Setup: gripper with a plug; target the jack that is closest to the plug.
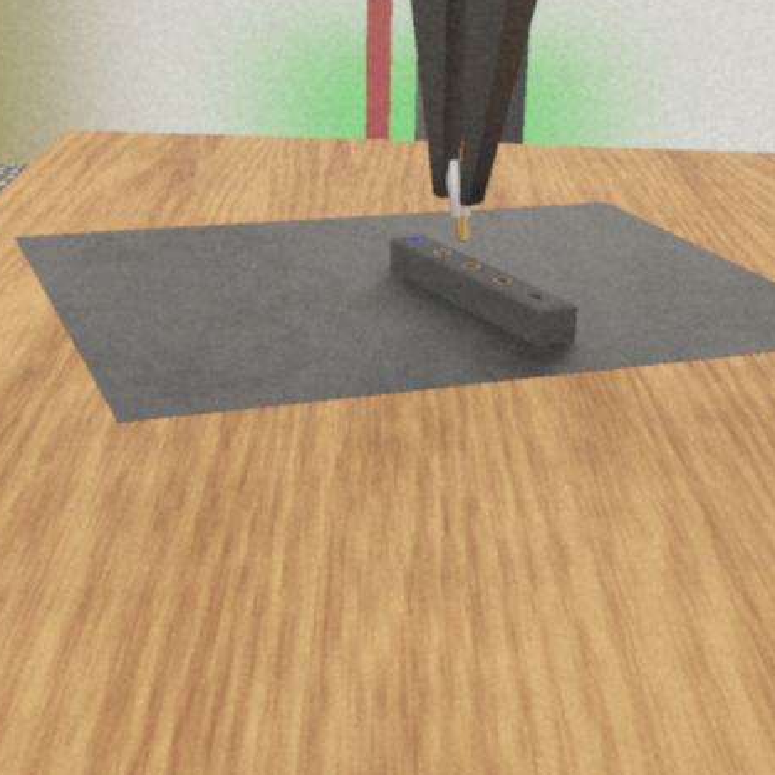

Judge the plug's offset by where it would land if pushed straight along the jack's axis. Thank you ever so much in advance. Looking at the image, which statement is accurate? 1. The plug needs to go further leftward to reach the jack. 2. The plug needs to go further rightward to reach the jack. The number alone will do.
2
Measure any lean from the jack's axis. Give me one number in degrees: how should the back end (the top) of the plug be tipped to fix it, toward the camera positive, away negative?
+7°
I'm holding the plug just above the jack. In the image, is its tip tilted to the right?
Yes
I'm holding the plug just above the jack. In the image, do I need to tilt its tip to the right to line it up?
No
